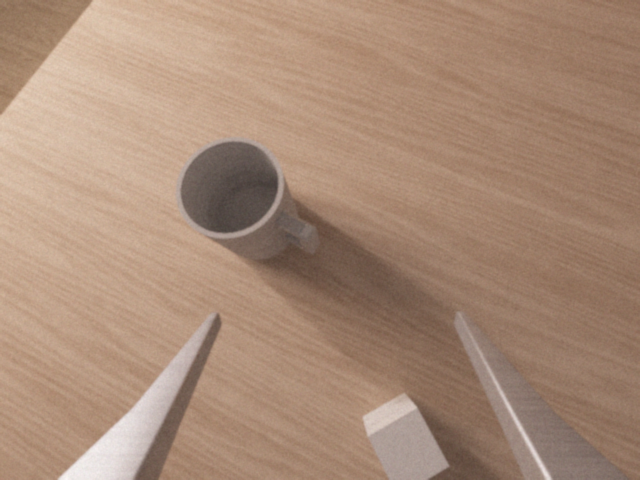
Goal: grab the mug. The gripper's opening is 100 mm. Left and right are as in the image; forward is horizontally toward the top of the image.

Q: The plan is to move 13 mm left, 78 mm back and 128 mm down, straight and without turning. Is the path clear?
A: No
